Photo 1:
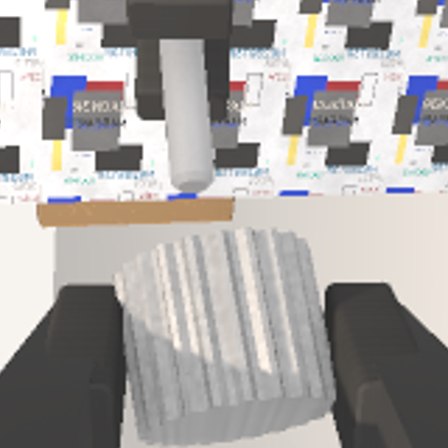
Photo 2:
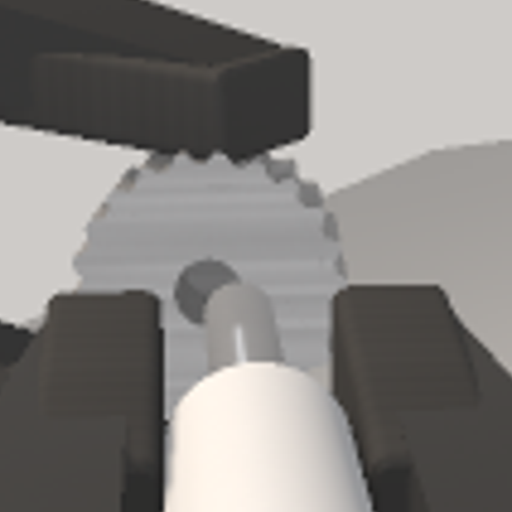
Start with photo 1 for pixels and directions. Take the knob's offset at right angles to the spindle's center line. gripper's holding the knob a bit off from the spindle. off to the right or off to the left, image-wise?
to the right

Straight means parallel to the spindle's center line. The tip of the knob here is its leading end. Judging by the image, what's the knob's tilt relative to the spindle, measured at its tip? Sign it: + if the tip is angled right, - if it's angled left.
-4.9°

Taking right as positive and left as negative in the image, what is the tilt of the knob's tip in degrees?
-4.9°

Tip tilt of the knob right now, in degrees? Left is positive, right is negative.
+4.9°

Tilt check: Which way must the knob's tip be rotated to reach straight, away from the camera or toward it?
The tip must be rotated 3.6° away from the camera.

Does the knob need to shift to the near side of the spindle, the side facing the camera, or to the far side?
far
